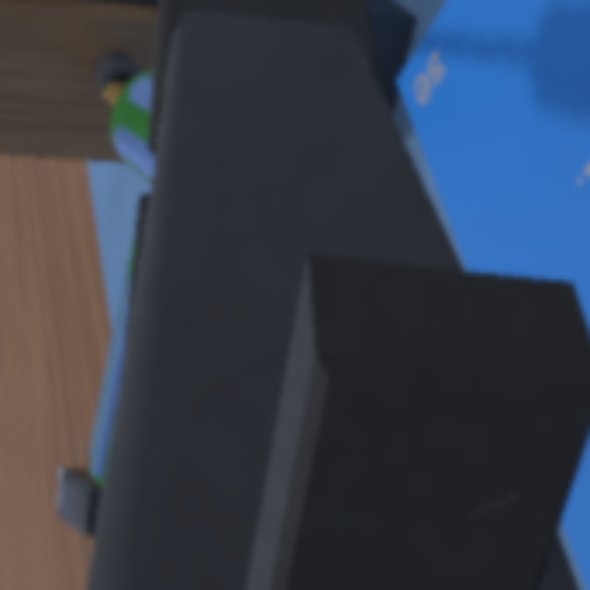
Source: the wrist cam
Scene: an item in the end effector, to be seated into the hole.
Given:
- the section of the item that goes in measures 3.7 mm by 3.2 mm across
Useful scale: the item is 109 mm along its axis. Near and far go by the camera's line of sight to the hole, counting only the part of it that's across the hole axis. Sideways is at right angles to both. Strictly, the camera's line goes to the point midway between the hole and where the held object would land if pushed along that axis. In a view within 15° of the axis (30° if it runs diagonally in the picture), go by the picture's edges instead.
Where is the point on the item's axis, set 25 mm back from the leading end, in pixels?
[144, 110]
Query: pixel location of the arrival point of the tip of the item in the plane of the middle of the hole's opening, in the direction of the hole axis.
[108, 83]
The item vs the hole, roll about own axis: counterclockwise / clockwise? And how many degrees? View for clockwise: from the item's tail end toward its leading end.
Can't tell exactly from this view: somewhere between 5 degrees clockwise and 37 degrees counterclockwise. A closer look or another angle would help.
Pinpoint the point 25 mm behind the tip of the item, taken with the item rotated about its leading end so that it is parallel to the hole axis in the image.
[153, 157]
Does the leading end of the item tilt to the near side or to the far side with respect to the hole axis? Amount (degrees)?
far side, 17 degrees
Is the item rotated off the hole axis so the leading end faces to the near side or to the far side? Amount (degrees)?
far side, 17 degrees
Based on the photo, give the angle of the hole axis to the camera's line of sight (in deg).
28 degrees
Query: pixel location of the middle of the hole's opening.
[121, 82]
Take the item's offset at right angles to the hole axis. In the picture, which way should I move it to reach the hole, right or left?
right
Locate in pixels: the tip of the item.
[114, 92]
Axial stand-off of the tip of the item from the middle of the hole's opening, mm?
4 mm
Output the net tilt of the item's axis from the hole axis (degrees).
18 degrees
